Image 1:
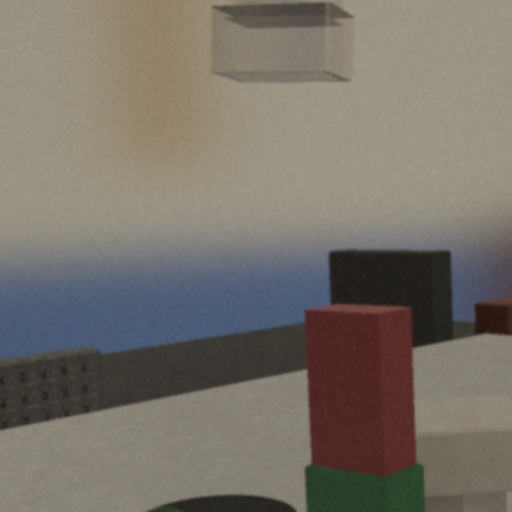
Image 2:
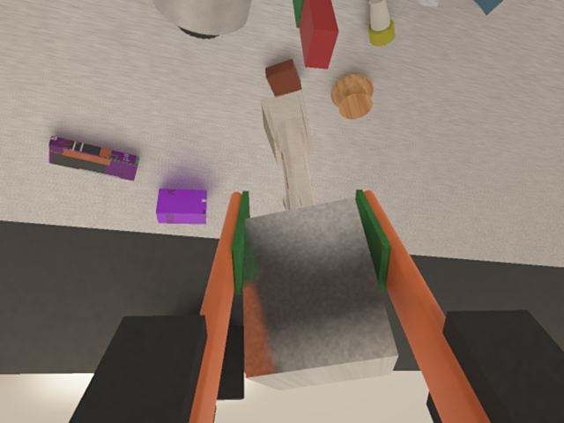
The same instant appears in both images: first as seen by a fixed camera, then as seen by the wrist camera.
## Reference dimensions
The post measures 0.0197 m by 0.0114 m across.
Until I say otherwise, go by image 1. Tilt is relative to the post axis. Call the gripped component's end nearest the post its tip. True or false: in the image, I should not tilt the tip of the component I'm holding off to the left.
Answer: True
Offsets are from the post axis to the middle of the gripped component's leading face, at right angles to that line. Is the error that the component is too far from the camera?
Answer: No
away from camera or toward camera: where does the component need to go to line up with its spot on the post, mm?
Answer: away from camera, 14 mm
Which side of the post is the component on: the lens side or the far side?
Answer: the lens side
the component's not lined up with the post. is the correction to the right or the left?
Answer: to the right
